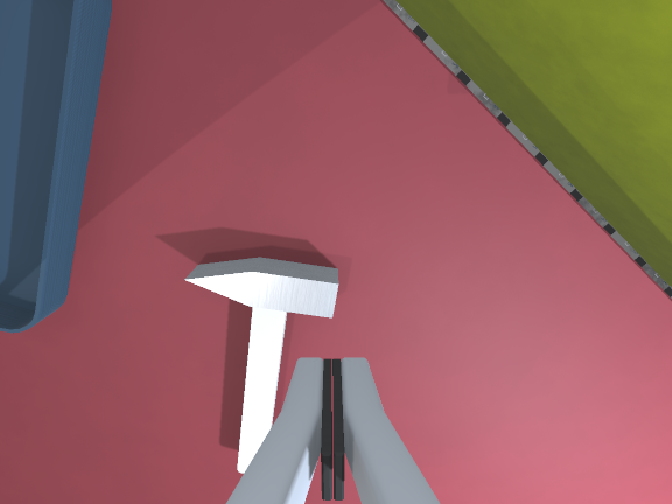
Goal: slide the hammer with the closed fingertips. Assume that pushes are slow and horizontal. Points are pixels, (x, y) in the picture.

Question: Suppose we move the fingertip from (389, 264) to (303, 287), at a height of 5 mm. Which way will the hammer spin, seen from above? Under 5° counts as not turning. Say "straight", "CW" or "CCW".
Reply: straight
